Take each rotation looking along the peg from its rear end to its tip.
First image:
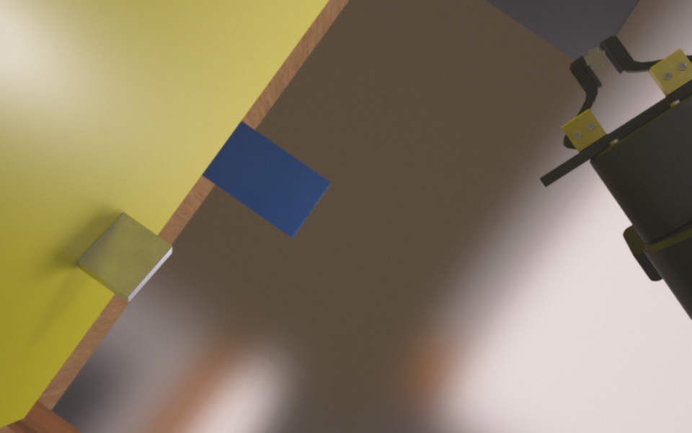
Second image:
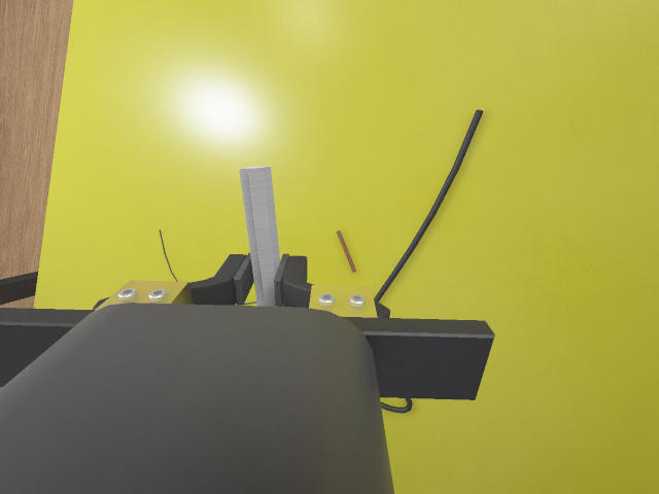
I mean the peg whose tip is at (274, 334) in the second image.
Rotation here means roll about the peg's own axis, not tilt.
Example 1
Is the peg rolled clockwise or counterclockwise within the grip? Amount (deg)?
counterclockwise, 17°
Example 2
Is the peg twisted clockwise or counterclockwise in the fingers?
counterclockwise
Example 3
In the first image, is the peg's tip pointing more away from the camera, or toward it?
toward
